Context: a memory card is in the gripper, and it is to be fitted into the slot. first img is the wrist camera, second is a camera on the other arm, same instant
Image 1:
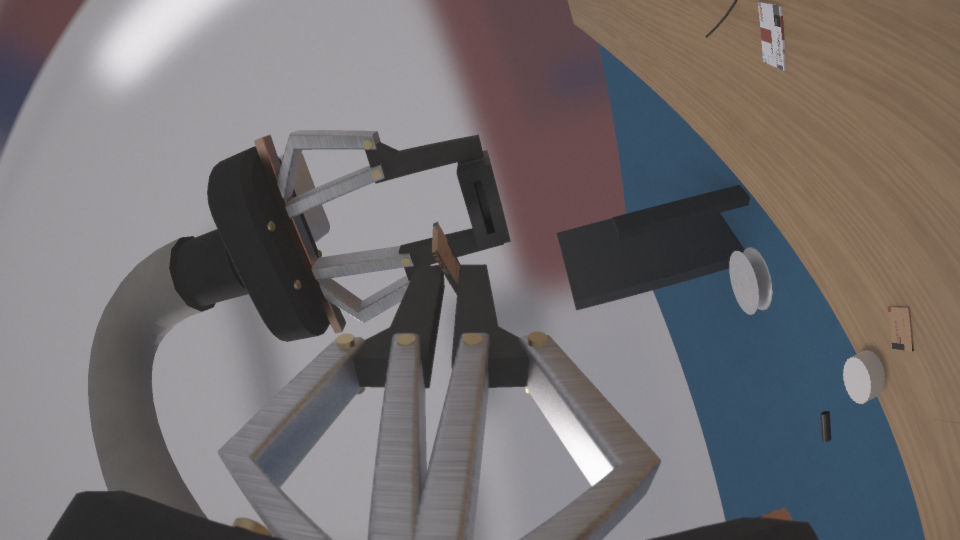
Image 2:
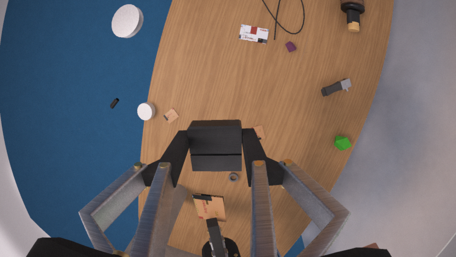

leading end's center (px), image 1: (448, 247)
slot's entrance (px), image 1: (484, 208)
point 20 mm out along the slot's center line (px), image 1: (486, 225)
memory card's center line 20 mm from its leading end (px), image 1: (449, 266)
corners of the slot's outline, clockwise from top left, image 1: (473, 182), (480, 180), (495, 233), (488, 235)
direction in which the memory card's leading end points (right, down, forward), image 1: [-0.10, -0.41, 0.91]
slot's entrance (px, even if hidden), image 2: (217, 165)
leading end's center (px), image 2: (207, 195)
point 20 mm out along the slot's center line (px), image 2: (218, 185)
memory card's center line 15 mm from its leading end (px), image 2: (210, 207)
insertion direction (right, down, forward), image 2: [-0.03, -0.92, -0.38]
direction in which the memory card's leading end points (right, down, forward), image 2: [-0.07, -0.89, -0.46]
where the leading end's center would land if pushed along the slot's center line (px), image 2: (205, 179)
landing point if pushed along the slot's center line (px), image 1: (450, 233)
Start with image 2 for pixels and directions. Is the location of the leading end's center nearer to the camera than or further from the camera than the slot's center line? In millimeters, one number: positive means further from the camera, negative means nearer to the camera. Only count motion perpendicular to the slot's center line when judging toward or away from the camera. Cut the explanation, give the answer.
-16.6
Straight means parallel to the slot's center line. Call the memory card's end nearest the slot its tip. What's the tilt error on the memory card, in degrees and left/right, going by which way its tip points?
3° left
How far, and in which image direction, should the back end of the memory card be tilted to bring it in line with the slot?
3° to the left
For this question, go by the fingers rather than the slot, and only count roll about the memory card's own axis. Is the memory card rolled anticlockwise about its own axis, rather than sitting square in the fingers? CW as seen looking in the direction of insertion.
yes
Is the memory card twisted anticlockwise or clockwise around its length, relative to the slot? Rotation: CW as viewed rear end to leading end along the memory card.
anticlockwise
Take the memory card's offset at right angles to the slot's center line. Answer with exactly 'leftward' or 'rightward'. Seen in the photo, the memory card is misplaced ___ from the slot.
leftward
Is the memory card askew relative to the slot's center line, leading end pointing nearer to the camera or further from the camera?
nearer
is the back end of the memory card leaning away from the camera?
yes
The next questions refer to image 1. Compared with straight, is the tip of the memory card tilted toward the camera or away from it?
The tip is tilted 4° away from the camera.
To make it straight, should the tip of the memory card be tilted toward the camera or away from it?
The tip should be tilted 4° toward the camera.
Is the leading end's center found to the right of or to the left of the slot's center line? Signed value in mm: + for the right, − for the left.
-15.1
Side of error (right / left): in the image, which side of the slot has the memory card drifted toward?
Left
